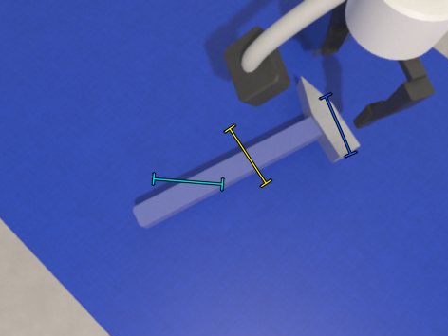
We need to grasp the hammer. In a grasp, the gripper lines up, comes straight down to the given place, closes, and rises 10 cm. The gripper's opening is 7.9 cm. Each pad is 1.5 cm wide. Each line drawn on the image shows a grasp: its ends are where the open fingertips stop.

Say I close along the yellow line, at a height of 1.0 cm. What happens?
It swings in the fingers, since they grip too far from its center of mass.
